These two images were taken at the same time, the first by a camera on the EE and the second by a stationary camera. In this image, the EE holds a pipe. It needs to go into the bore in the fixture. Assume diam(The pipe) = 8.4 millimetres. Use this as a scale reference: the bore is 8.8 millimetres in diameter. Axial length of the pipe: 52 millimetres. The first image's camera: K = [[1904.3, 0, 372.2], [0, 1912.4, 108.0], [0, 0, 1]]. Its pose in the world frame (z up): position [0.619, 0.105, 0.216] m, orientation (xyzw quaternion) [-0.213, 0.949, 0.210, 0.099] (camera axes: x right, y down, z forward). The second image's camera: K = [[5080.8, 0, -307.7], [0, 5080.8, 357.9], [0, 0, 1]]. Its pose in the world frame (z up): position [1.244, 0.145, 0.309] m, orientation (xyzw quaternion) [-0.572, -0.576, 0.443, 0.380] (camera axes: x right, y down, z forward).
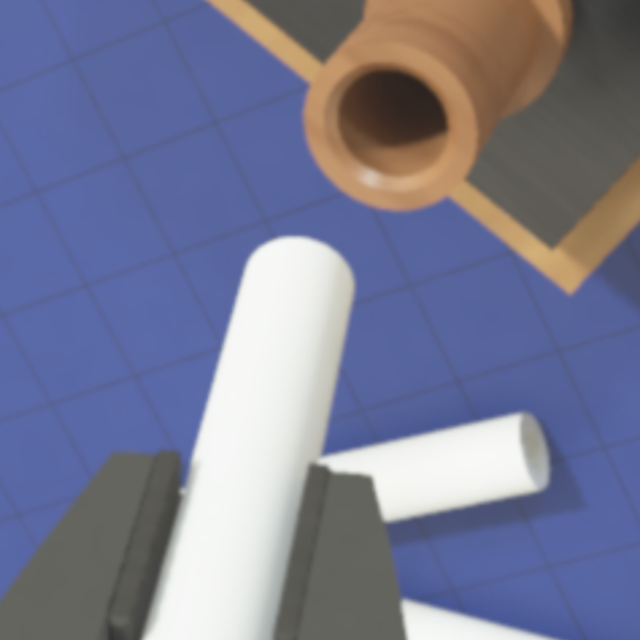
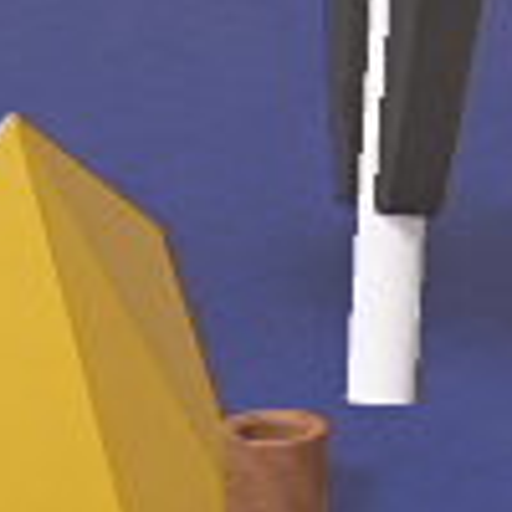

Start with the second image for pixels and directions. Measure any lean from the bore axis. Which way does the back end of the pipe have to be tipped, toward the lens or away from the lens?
Toward the lens

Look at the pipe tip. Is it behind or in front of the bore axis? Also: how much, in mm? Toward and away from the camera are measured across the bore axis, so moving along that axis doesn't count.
in front, 0.4 mm

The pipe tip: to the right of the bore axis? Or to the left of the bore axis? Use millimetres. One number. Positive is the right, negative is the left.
13.7

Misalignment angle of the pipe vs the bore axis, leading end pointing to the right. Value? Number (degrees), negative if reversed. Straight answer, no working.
-5

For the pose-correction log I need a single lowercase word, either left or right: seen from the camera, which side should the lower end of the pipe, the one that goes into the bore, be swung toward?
right
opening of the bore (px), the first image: (389, 127)
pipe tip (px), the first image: (299, 283)
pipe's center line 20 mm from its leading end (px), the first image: (256, 461)
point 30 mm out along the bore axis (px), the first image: (257, 308)
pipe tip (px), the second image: (379, 400)
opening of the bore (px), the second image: (271, 427)
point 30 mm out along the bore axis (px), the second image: (264, 202)
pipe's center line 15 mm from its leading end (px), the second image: (387, 282)
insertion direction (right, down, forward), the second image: [0.07, 0.94, 0.32]
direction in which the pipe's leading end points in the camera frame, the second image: [-0.05, 0.99, 0.11]
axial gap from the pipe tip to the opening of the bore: 3.3 mm
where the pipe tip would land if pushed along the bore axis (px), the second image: (380, 425)
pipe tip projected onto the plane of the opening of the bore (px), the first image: (312, 264)

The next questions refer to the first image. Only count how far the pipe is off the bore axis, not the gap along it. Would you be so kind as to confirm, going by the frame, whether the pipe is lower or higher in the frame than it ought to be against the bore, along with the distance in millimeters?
Lower, 12.3 mm

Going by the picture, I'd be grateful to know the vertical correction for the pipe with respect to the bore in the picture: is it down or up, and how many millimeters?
Up, 12.3 mm

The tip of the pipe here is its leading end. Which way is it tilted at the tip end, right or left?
left

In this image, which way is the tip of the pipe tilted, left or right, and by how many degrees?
Left, 9 degrees
